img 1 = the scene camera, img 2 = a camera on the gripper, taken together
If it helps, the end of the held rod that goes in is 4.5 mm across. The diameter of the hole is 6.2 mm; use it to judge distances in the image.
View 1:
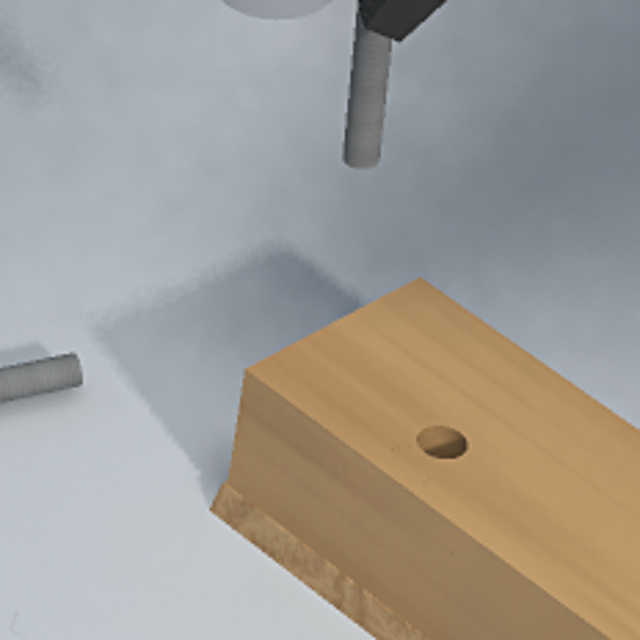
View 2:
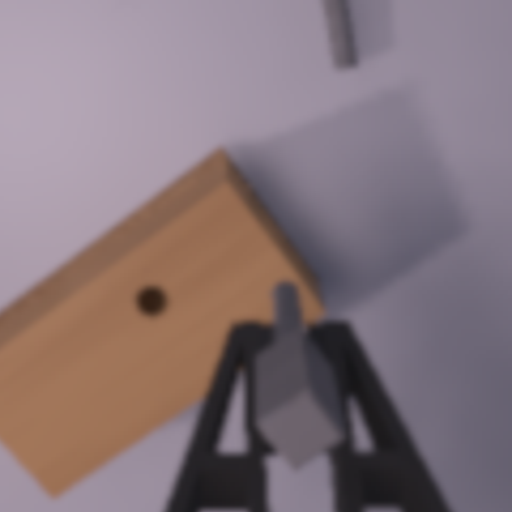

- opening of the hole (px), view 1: [442, 442]
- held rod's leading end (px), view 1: [361, 157]
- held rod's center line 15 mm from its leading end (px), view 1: [371, 58]
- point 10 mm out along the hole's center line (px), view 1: [455, 379]
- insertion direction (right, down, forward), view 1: [-0.06, 0.72, 0.69]
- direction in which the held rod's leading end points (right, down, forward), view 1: [0.00, 0.70, 0.72]
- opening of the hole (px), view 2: [151, 301]
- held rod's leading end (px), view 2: [285, 293]
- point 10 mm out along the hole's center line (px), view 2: [149, 319]
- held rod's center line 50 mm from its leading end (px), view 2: [298, 403]
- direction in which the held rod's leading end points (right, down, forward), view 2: [0.03, -0.34, 0.94]
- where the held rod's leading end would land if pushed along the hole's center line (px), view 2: [277, 248]
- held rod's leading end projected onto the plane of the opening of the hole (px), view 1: [332, 322]
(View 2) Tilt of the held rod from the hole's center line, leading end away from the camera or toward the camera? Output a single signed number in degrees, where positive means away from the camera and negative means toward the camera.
3.7
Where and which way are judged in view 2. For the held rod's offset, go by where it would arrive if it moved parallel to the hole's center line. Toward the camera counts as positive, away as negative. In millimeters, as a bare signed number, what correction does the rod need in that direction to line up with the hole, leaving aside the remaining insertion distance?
-10.1
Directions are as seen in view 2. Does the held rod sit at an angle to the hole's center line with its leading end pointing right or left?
right
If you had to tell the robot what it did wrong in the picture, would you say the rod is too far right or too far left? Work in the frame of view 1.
I'd say it's too far left.
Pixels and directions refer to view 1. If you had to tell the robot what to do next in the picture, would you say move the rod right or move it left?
I'd say move it right.
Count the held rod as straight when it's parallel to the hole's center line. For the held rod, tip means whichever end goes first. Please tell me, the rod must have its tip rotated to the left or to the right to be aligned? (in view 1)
To the left.
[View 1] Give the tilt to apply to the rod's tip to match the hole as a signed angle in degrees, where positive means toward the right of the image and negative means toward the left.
-3.1°
